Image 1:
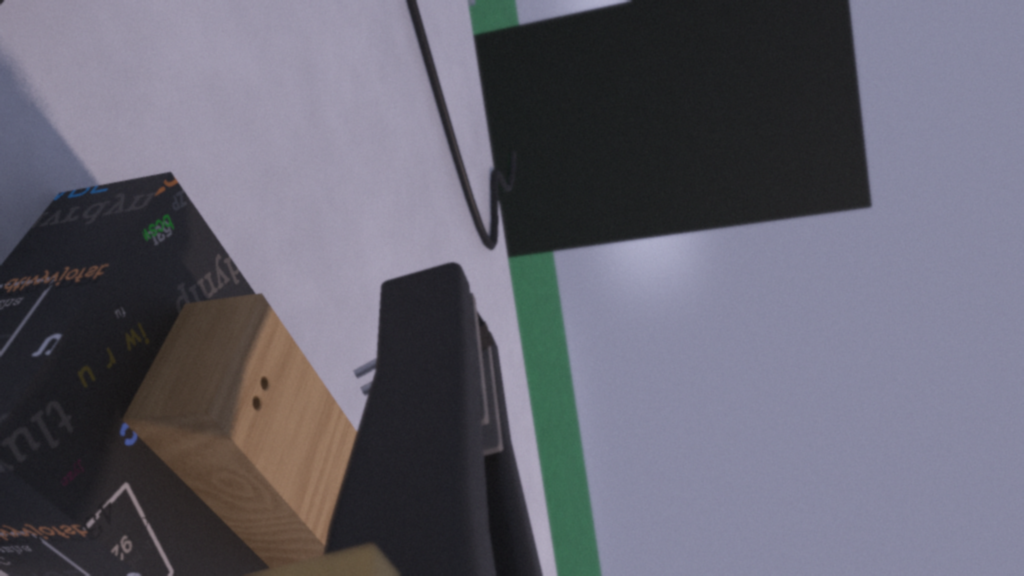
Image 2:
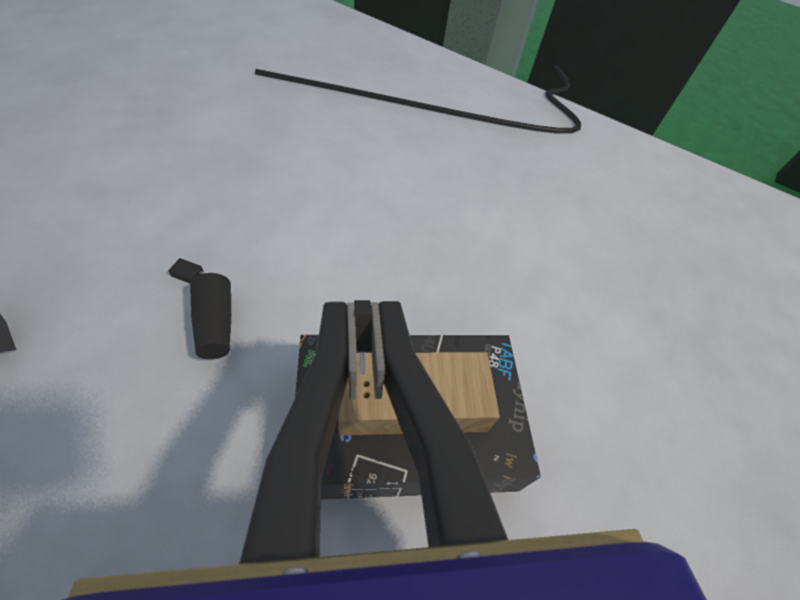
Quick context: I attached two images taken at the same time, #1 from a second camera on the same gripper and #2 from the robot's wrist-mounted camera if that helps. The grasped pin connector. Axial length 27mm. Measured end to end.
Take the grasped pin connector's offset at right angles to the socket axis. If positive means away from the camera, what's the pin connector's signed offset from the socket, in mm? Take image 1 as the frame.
-3 mm
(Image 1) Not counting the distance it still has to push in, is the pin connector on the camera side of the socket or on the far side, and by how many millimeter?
On the camera side, 3 mm.
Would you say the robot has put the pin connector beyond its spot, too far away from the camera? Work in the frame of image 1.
No
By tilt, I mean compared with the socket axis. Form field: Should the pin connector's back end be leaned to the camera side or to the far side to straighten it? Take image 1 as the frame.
The back end should be leaned 21° to the camera side.
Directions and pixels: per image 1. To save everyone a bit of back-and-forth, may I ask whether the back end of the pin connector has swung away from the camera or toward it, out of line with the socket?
Away
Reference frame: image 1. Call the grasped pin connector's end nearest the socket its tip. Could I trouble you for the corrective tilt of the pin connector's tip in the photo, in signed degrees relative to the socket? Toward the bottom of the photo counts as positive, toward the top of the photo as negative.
-23°
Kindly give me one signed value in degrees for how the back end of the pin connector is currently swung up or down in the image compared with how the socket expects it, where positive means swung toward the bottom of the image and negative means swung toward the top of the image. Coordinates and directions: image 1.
-23°
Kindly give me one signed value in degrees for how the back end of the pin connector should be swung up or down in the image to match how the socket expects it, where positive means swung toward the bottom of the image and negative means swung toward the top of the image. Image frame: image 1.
+23°
